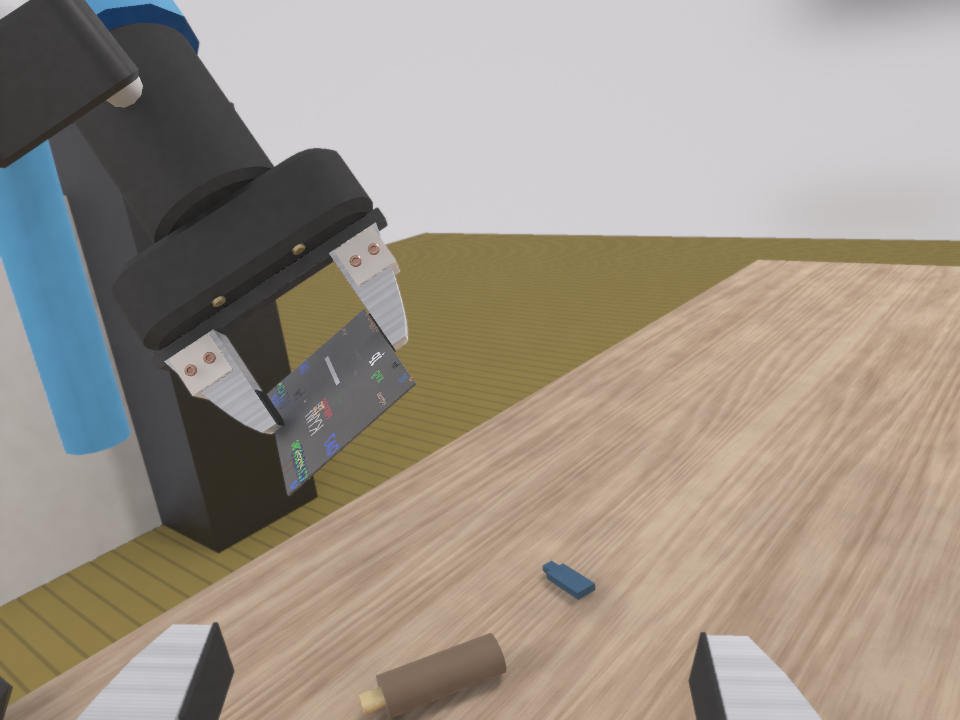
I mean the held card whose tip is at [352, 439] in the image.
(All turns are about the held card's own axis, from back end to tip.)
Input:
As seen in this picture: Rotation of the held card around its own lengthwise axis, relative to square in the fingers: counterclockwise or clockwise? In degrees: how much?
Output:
8° counterclockwise
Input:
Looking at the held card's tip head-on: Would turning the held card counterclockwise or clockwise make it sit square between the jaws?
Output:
clockwise
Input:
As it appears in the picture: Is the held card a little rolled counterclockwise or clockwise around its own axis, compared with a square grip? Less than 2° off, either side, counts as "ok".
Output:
counterclockwise
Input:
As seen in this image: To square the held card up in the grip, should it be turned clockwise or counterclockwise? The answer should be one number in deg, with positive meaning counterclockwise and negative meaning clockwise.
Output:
-8
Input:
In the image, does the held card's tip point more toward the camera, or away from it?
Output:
toward
